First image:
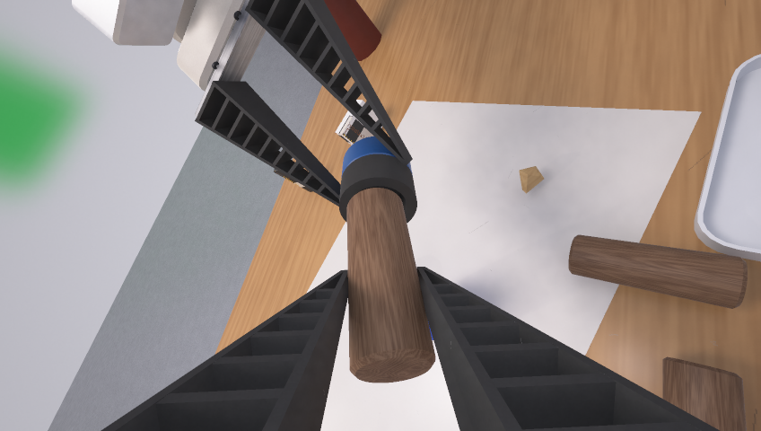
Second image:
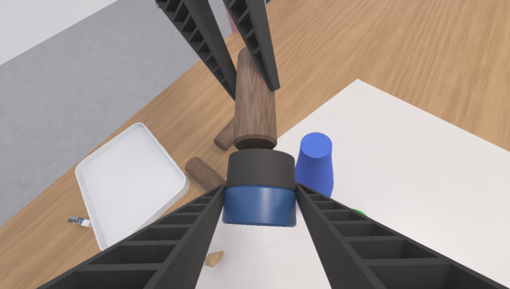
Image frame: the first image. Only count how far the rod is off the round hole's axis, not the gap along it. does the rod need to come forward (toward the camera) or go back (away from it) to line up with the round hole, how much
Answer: back, 8.4 mm
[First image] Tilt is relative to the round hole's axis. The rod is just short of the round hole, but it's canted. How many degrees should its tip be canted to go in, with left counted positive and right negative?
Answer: -3°
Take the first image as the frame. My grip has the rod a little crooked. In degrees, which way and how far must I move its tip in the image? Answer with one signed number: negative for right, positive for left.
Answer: -3°
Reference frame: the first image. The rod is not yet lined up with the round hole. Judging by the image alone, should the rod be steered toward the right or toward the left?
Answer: Toward the right
